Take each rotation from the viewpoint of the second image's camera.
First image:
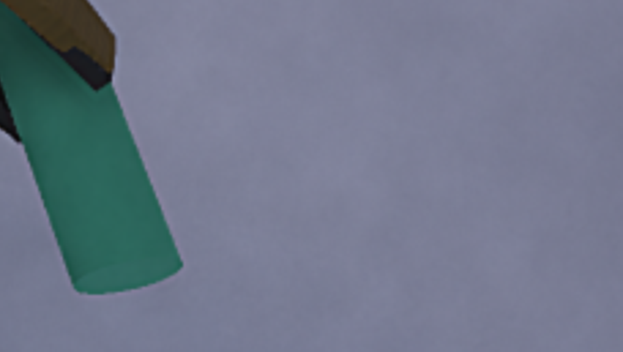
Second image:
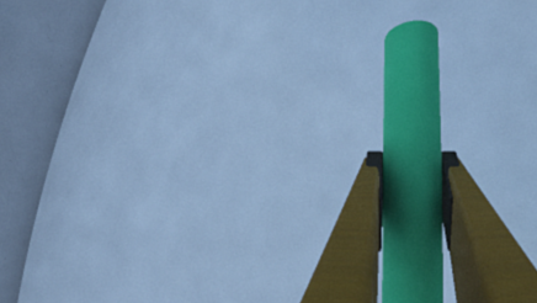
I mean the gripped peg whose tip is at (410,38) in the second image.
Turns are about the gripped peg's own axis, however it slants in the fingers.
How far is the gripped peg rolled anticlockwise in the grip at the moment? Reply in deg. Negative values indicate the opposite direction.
-13
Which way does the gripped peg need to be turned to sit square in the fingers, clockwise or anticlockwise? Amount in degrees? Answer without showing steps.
13° anticlockwise
